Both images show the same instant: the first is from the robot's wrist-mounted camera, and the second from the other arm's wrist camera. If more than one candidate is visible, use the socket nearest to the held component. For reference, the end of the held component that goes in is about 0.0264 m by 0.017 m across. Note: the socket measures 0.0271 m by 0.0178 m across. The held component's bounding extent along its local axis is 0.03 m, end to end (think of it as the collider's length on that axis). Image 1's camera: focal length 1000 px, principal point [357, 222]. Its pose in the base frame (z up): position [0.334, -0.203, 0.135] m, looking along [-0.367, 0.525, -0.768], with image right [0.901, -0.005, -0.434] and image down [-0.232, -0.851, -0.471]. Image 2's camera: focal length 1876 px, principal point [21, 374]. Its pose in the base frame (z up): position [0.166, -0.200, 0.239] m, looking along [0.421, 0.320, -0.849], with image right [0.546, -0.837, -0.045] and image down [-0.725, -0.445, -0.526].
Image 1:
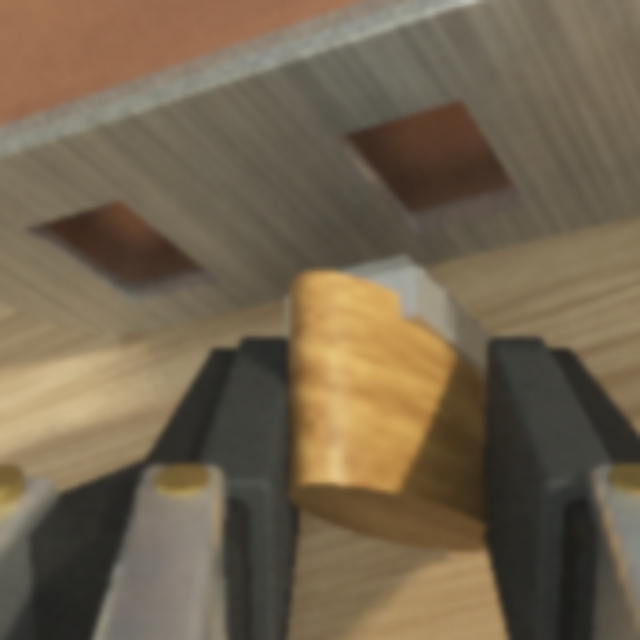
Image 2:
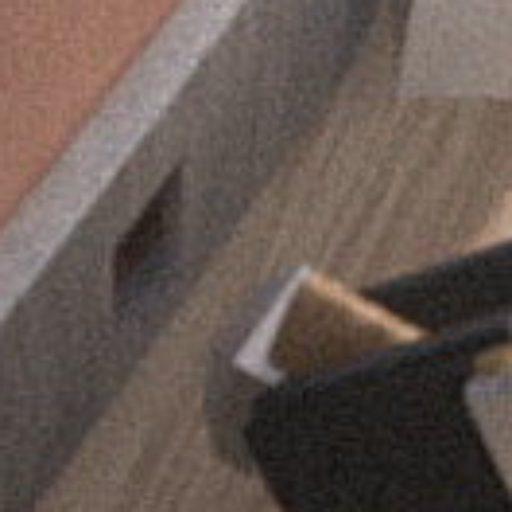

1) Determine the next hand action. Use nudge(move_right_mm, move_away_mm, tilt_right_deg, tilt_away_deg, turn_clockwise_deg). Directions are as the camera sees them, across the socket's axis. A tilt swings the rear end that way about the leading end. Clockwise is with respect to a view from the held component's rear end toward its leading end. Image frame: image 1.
nudge(6.0, -1.9, -1, -4, 2)

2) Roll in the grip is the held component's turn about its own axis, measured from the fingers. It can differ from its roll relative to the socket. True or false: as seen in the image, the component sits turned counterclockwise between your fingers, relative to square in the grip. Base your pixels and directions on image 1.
True

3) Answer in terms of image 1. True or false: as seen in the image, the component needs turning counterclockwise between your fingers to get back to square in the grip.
False

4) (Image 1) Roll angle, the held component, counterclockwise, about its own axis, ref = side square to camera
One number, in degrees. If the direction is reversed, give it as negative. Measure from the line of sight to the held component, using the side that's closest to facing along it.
24
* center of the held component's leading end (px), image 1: [395, 285]
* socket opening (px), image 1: [435, 173]
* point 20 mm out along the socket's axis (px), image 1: [443, 303]
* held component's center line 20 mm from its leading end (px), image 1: [401, 436]
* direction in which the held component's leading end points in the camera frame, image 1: [-0.02, -0.89, 0.46]
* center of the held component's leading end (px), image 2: [227, 346]
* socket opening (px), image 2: [147, 262]
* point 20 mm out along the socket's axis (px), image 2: [276, 326]
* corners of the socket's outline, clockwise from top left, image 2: [183, 155], [178, 273], [113, 362], [113, 249]
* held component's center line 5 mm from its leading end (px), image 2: [259, 365]
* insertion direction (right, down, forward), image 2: [-0.84, -0.44, 0.32]
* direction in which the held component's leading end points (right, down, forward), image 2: [-0.83, -0.49, 0.26]
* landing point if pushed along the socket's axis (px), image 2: [123, 293]
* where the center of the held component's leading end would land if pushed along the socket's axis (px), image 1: [392, 183]

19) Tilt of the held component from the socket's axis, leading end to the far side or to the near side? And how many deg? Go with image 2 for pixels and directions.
3° to the near side

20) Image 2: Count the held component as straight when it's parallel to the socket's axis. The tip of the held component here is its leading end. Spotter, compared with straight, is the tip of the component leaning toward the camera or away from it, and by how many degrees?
Toward the camera, 3°
